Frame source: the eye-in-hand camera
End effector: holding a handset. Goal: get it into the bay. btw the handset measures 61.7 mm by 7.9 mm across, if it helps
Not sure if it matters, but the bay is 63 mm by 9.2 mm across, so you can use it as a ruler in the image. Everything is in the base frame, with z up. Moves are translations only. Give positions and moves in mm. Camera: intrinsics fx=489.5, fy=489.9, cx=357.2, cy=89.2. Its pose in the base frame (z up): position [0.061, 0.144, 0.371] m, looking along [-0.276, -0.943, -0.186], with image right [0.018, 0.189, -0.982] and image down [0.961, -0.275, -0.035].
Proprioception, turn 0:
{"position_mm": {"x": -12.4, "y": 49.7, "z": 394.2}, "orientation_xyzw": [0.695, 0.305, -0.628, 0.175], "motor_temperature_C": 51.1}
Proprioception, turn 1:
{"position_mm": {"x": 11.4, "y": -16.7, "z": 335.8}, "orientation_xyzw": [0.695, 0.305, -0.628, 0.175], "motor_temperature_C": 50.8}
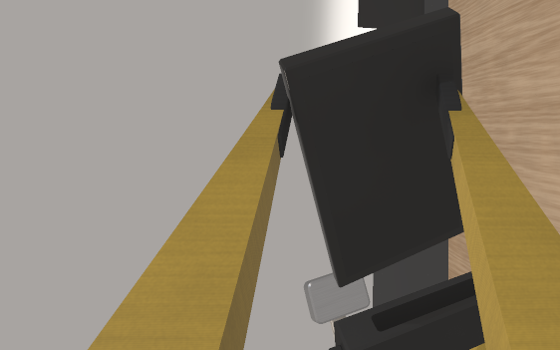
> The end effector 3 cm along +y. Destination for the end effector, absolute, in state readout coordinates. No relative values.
{"x": 11.4, "y": 13.3, "z": 335.8}
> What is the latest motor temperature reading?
50.8 C
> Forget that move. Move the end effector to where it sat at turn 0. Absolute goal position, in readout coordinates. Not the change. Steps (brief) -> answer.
Now at {"x": 11.4, "y": -16.7, "z": 335.8}
Move by {"x": -23.8, "y": 66.4, "z": 58.4}
x: 11.4 - 23.8 = -12.4
y: -16.7 + 66.4 = 49.7
z: 335.8 + 58.4 = 394.2
Final answer: {"x": -12.4, "y": 49.7, "z": 394.2}
